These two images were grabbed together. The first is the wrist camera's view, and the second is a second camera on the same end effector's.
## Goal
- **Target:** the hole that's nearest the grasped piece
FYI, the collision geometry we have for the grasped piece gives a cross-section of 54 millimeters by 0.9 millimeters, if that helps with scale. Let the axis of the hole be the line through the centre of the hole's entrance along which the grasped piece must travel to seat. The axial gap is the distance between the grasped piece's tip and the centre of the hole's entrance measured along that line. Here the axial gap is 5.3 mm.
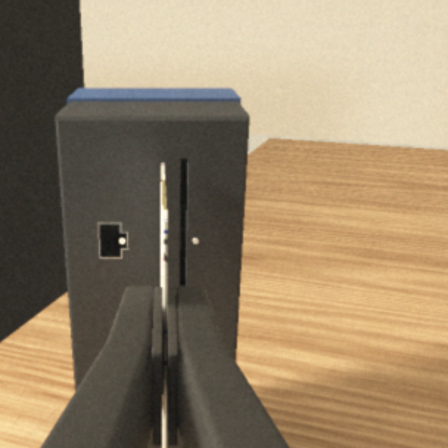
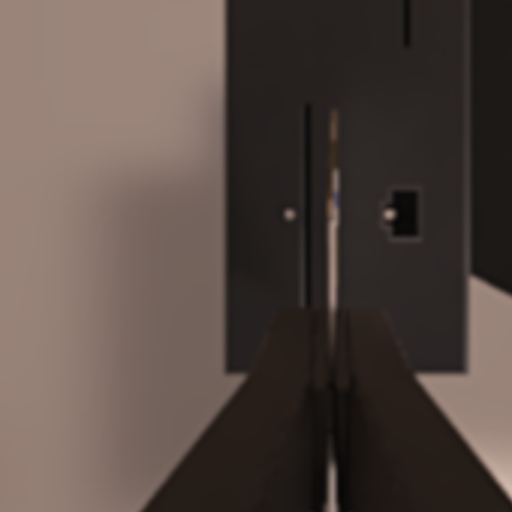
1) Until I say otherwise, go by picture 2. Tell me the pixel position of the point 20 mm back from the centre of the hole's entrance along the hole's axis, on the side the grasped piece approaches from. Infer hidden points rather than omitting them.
(303, 233)
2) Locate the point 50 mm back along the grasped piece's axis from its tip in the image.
(332, 302)
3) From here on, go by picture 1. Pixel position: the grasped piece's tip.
(162, 246)
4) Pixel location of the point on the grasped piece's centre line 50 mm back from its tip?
(163, 294)
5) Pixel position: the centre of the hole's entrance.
(183, 240)
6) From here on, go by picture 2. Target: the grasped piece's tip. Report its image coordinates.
(334, 218)
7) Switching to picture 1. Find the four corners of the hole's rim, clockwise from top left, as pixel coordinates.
(181, 159), (187, 159), (185, 313), (179, 313)
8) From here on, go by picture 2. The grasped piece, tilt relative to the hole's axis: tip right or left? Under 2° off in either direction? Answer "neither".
neither
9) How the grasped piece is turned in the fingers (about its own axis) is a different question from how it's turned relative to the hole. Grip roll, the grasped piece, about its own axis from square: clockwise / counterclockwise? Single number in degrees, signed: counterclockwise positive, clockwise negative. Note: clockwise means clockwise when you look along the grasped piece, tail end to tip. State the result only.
0.0
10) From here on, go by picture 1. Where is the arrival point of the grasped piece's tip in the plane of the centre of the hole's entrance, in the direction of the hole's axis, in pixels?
(162, 241)
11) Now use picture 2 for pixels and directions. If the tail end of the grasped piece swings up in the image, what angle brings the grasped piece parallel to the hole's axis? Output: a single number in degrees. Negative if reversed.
5.2
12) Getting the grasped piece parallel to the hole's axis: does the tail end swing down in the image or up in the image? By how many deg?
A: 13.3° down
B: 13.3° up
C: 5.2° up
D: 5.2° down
C
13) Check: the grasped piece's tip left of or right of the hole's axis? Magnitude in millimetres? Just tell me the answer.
right, 7.0 mm
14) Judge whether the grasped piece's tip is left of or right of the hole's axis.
right
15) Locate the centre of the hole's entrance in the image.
(306, 214)
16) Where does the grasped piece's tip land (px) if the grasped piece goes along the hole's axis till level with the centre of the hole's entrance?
(334, 213)
